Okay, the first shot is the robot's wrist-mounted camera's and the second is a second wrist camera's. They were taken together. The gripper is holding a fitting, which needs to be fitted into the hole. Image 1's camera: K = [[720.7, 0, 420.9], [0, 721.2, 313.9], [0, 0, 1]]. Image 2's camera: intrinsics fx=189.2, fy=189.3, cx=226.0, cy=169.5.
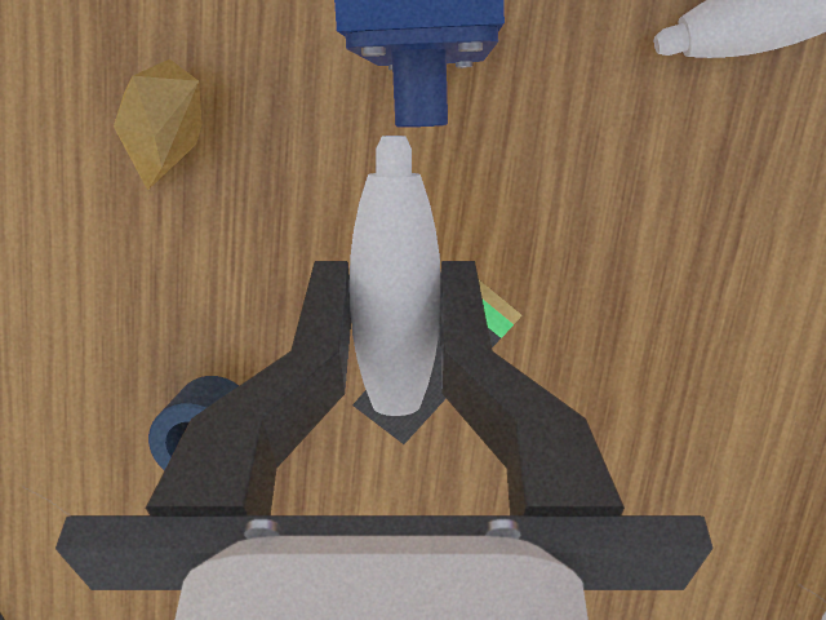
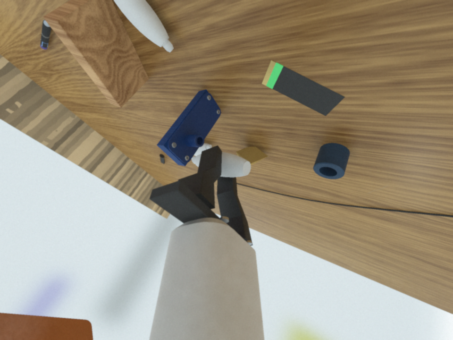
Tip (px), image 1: (393, 136)
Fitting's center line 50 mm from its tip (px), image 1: (396, 372)
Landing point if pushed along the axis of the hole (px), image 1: (393, 129)
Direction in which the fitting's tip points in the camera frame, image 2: [-0.77, -0.14, 0.63]
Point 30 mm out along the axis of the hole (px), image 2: (223, 141)
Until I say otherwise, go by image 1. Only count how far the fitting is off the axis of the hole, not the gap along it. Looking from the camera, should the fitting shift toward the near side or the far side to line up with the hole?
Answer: Far side
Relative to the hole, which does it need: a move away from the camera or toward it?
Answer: away
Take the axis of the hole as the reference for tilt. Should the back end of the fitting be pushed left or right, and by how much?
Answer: Right, 2°
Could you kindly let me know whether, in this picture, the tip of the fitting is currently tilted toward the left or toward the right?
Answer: The tip is tilted toward the right.
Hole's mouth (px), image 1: (421, 126)
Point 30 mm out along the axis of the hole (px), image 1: (426, 259)
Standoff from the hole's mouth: 1 mm
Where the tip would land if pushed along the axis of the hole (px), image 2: (192, 159)
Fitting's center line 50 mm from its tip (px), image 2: (238, 166)
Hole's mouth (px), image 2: (199, 140)
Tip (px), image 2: (193, 159)
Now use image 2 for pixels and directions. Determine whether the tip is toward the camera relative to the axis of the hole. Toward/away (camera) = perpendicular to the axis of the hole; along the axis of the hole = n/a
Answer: Yes
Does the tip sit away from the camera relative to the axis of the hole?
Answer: No
